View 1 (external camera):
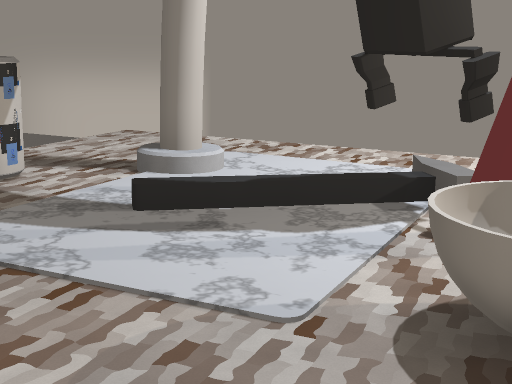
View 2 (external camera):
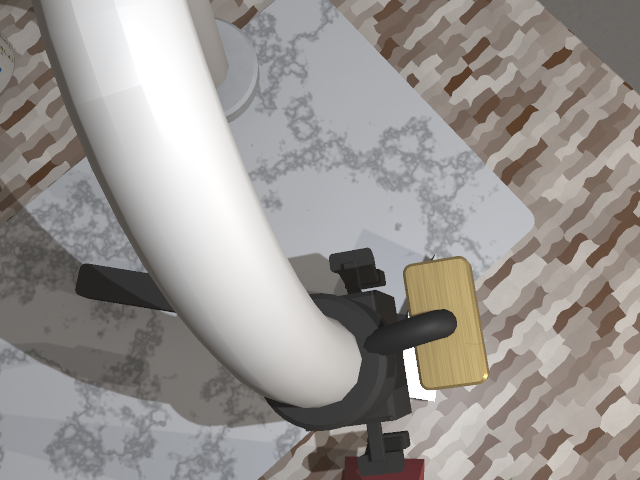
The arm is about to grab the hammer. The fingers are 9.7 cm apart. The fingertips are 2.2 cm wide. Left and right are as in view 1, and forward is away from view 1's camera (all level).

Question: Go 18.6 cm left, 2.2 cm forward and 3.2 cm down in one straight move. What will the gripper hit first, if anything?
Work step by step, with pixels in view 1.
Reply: Path of the gripper's tip: (425, 110) to (195, 141)
Height above the table: 7.8 cm to 4.6 cm
Nothing is in the way.
Answer: Nothing
